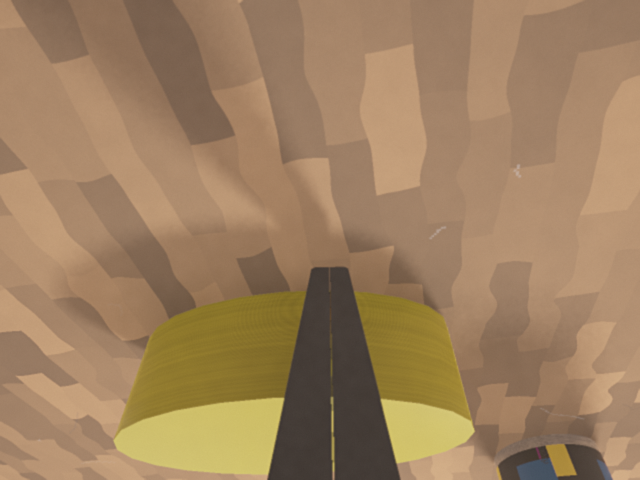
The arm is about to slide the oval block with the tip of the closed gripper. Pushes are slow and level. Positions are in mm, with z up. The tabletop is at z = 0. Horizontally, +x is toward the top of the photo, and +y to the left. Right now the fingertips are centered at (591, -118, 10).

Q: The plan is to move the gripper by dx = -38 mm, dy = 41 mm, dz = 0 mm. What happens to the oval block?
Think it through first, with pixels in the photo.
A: The push goes from (329, 273) to (211, 348).
In the photo, it goes mostly left.
The center of mass is at (292, 385). Projected to the push's height, it's at (293, 362).
The push's line passes above the center of mass.
Pushing left, above the center of mass, turns it counterclockwise.
Answer: It slides, and turns counterclockwise by about 20° (seen from above).

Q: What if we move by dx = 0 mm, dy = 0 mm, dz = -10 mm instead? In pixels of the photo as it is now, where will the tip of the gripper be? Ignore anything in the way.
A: (329, 250)
